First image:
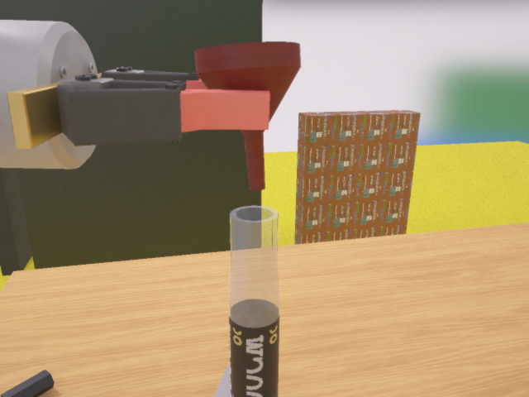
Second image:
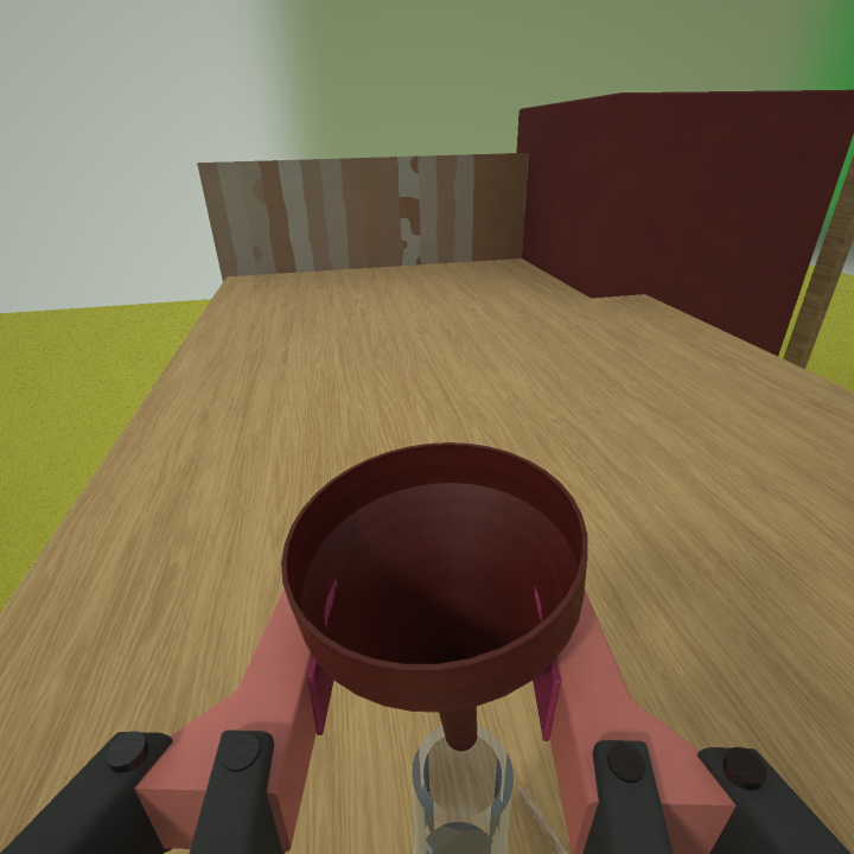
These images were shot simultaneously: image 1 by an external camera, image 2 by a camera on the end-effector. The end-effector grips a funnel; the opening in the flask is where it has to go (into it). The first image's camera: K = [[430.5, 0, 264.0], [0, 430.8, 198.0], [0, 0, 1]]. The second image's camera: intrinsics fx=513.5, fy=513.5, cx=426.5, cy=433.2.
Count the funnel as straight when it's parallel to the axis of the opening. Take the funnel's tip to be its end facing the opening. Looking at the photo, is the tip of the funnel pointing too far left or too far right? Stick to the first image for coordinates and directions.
It's pointing too far right.
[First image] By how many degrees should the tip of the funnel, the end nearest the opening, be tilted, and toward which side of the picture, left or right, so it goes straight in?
4° to the left
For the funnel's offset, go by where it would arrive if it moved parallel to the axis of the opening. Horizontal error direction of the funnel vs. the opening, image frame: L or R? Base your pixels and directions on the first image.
R
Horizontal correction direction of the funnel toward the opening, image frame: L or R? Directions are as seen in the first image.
L
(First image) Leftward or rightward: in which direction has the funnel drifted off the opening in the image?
Rightward
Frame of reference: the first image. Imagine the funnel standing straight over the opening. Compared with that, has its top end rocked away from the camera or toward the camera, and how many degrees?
Away from the camera, 5 degrees.
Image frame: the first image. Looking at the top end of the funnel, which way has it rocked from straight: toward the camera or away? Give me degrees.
Away from the camera, 5°
